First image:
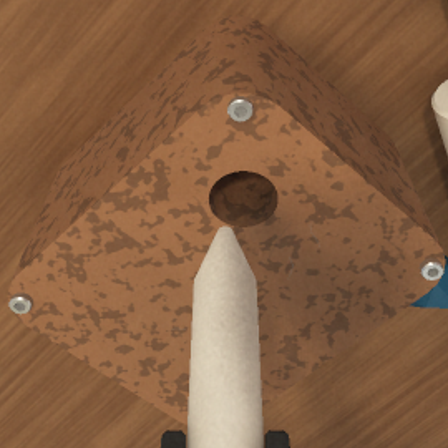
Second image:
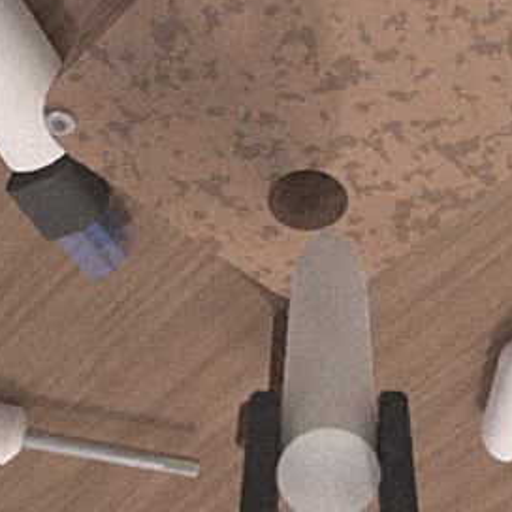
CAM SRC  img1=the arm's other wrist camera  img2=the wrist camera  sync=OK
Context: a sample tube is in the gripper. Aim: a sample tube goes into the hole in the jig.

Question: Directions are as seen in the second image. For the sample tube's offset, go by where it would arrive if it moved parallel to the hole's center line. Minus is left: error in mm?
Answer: 3.8 mm
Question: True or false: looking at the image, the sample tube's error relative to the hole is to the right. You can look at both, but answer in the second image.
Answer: True
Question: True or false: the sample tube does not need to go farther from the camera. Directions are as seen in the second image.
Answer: False
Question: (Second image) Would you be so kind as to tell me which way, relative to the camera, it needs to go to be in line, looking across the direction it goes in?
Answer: Away from the camera
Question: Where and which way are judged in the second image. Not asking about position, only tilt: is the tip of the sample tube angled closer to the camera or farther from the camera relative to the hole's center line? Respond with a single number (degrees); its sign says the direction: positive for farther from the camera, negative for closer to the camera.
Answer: 15
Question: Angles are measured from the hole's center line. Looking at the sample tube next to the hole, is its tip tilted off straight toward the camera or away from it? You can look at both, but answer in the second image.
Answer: Its tip is tilted off away from the camera.
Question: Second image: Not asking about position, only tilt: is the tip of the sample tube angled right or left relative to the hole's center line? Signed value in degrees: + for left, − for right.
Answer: 0
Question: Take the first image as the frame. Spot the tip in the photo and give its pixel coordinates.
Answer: [225, 230]
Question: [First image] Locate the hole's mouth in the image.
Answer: [243, 199]
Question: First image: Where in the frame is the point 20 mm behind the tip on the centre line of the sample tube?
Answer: [225, 340]
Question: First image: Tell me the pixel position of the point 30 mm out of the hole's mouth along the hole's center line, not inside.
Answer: [248, 331]
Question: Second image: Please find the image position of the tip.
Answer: [328, 233]
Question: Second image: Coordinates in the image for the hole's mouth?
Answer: [307, 200]
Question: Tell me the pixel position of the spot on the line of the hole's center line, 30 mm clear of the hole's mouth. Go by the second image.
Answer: [301, 379]
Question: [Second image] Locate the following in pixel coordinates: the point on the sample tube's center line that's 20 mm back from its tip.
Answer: [328, 327]
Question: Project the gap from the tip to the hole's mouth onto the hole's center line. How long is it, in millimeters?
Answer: 7.6 mm
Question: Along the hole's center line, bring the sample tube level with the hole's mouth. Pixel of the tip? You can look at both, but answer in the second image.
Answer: [328, 196]
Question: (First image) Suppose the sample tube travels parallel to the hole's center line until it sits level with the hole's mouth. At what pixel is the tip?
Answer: [225, 203]
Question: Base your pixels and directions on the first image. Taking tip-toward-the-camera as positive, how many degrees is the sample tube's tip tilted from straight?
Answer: 15 degrees
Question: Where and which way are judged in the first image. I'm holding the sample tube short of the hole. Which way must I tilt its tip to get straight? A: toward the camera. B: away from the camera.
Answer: B
